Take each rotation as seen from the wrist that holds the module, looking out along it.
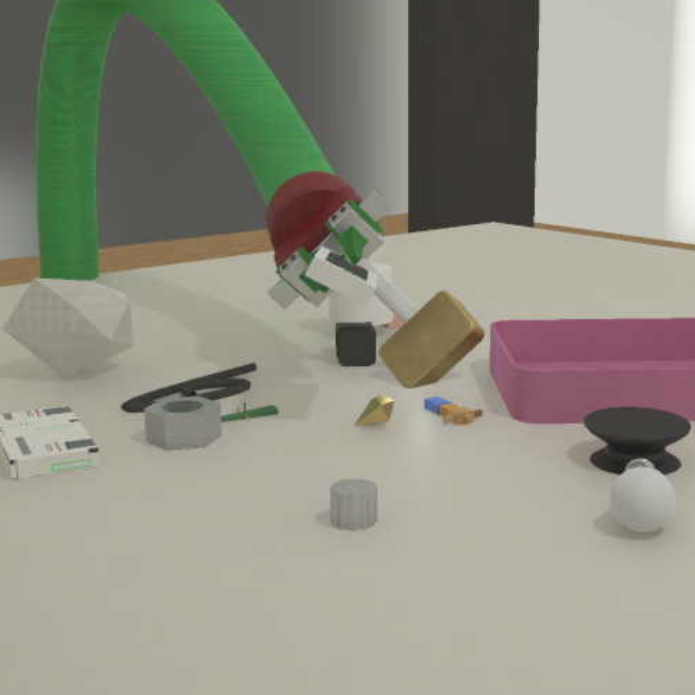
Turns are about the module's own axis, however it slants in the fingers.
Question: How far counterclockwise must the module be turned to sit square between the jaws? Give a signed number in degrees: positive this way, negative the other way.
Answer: 18
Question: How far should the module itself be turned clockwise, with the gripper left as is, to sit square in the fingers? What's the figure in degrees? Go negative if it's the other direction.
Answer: -18
